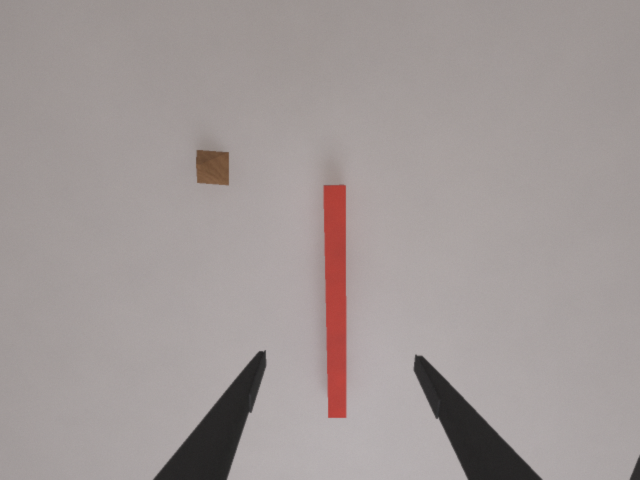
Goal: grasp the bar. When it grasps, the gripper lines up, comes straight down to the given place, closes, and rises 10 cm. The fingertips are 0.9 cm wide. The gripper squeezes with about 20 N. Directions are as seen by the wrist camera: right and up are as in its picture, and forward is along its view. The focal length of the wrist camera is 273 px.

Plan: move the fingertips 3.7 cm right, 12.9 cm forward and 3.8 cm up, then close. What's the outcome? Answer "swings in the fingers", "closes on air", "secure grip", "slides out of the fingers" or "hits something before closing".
hits something before closing

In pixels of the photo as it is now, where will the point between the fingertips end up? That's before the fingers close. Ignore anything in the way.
(367, 265)

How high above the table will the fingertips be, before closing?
0.7 cm
